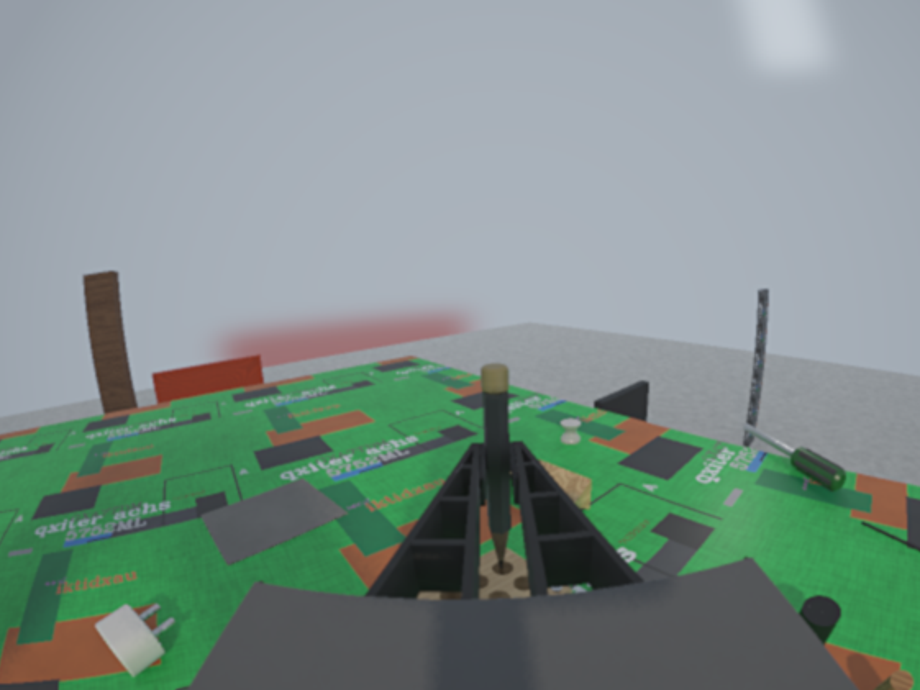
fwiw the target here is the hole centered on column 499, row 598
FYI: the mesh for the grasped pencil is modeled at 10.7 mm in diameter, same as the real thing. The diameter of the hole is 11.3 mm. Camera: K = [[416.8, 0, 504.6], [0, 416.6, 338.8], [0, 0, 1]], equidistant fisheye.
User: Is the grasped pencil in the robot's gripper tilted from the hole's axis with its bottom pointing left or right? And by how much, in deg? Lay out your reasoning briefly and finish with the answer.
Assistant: Bottom at [501, 568]
50 mm back along its center line: [497, 478]
If it were straight, that would be at [496, 478]
The difference has a component of 1.2 px right
At about 2.44 px/mm, that's 1.2 / 2.44 = 0.5 mm
Its top leans asin(0.5 / 50) = 1° that way, so its bottom points left
Answer: Left, 1°

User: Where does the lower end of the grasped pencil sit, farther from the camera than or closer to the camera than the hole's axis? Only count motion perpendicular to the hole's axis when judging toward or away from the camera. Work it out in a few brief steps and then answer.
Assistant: Bottom at [501, 568], hole at [499, 598]
Gap along the axis ≈ 14.9 mm
Pushed straight in, it lands at [502, 590]
Its miss has a component of 8.3 px farther from the camera
Scale that way ≈ 1.41 px/mm
Offset = 8.3 / 1.41 = 5.9 mm
Answer: Farther
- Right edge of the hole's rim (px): [511, 597]
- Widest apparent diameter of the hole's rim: 24 px
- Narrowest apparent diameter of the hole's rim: 16 px
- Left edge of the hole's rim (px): [487, 598]
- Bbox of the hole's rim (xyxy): [487, 590, 511, 606]
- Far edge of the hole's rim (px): [498, 590]
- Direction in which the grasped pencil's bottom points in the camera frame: [0.02, 0.98, 0.18]
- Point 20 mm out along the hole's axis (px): [497, 568]
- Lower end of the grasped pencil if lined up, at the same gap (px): [497, 576]
